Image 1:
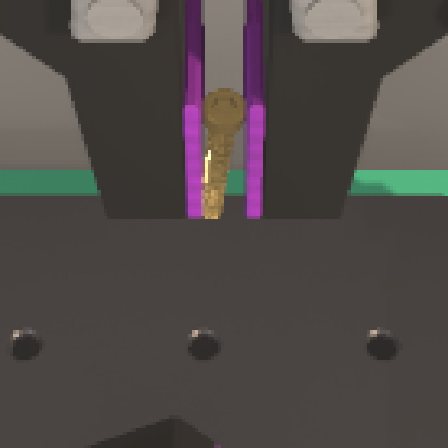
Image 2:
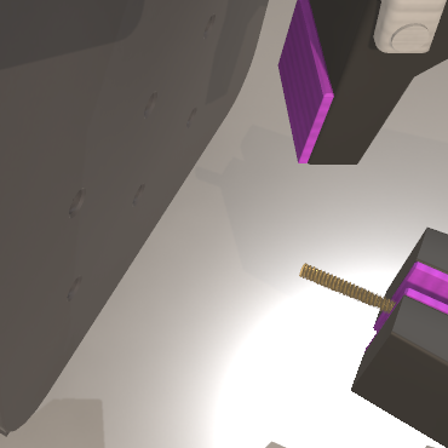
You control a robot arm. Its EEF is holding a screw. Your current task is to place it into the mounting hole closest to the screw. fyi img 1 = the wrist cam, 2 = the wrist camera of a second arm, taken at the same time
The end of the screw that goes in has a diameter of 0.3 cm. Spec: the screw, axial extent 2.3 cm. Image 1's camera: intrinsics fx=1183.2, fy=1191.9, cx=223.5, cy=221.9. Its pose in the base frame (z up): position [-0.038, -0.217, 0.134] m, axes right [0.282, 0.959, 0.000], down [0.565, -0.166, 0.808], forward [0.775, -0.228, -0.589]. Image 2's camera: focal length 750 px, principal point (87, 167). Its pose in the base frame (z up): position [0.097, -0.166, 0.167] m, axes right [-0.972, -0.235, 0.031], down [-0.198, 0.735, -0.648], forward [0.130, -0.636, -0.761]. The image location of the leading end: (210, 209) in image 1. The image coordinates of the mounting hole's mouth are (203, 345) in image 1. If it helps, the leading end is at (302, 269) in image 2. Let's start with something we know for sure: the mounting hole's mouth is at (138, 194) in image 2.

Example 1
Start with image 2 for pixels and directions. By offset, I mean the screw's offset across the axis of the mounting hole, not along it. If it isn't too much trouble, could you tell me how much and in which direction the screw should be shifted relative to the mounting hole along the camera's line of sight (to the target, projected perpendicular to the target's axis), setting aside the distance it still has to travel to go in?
2.3 mm away from the camera

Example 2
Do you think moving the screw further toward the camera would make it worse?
Yes

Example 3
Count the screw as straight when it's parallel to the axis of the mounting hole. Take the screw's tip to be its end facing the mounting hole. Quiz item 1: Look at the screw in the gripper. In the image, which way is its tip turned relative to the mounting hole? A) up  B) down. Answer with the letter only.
B

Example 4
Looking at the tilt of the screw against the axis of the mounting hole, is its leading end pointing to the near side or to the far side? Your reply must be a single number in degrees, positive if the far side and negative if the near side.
10

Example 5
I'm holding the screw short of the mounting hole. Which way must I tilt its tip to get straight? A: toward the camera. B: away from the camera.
A
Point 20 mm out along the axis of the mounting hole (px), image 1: (201, 268)
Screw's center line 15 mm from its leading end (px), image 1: (219, 145)
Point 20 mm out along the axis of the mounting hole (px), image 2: (227, 235)
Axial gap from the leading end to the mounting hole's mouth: 35.6 mm
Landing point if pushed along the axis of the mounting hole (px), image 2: (136, 193)
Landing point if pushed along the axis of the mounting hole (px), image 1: (212, 356)

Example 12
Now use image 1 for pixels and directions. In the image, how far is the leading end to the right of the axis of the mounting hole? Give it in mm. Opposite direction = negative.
1.3

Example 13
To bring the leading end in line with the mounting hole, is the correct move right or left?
Left

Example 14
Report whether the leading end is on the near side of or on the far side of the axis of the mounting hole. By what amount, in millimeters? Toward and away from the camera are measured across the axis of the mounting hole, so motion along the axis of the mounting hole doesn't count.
1.9 mm to the near side

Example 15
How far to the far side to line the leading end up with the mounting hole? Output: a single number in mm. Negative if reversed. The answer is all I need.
1.9
